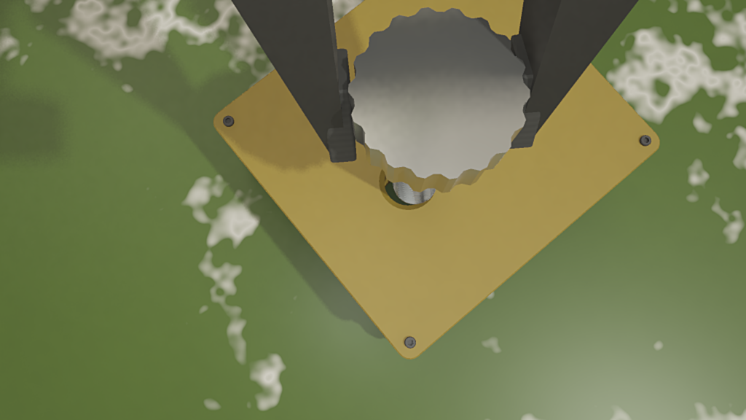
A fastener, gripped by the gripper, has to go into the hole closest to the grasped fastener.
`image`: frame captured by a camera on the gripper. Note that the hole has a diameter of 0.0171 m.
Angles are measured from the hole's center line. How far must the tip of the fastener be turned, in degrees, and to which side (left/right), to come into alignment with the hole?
2 degrees, left

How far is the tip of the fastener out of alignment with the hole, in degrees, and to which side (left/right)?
2 degrees, right

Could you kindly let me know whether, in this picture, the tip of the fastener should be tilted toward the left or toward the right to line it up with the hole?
The tip should be tilted toward the left.

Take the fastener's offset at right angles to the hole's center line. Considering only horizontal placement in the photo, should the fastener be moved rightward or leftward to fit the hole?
It should be moved leftward.

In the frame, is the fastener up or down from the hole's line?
It's down from the line in the frame.

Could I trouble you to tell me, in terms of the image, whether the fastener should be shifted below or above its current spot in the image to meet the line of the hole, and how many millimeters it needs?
Above, 1.2 mm
